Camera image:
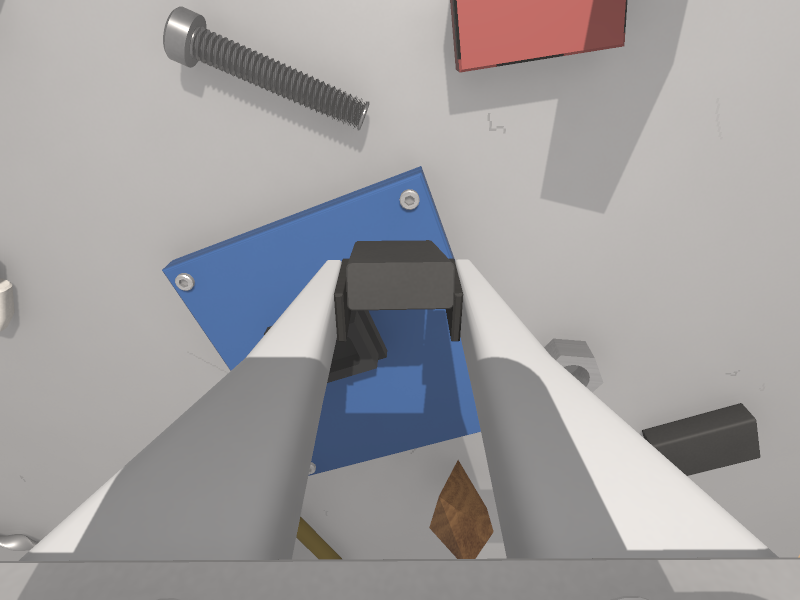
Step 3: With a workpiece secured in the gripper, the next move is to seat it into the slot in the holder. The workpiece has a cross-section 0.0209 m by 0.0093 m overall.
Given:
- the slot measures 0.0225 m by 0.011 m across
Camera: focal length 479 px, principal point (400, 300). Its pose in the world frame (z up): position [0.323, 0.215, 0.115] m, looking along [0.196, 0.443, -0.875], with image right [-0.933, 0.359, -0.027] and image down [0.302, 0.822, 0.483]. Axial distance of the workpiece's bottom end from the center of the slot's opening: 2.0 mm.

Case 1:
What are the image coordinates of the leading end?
(394, 258)
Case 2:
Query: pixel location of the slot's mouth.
(322, 359)
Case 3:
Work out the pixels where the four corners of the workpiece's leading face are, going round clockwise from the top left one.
(354, 240), (433, 240), (433, 274), (355, 276)
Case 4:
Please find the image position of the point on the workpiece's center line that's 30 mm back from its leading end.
(399, 280)
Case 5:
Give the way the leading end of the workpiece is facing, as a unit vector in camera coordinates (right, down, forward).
[-0.05, -0.24, 0.97]
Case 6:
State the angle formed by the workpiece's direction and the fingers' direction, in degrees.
15.2°
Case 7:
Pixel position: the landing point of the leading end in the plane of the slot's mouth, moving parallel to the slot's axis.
(394, 255)
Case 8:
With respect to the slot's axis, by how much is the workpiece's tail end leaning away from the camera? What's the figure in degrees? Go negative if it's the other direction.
-15.6
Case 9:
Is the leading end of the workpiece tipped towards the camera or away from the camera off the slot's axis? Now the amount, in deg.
away, 15.6°
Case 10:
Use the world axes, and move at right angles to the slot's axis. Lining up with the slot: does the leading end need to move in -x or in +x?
+x
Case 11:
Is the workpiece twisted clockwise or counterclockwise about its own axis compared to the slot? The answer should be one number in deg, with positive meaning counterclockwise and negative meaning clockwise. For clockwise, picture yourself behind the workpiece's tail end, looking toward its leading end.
-20.9
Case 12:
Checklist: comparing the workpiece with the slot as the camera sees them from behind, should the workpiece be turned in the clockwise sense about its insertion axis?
No
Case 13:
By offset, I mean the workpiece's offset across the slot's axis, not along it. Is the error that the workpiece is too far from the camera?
No
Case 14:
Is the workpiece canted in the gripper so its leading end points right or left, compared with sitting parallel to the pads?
left
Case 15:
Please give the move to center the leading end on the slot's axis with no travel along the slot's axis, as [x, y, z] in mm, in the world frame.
[33.3, 24.5, 0.0]
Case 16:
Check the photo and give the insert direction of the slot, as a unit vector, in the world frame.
[0.00, 0.00, -1.00]
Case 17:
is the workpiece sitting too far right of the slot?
yes
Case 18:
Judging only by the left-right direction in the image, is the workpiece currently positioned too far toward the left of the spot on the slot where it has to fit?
No
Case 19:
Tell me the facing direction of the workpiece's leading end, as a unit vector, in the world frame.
[0.16, 0.22, -0.96]
